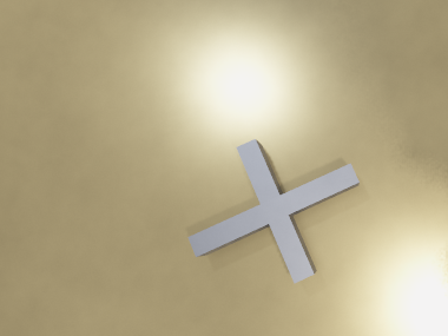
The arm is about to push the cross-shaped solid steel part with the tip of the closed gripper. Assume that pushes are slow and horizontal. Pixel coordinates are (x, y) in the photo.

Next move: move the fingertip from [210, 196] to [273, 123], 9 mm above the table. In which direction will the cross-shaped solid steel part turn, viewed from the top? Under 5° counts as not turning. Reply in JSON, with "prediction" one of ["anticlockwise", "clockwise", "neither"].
{"prediction": "clockwise"}
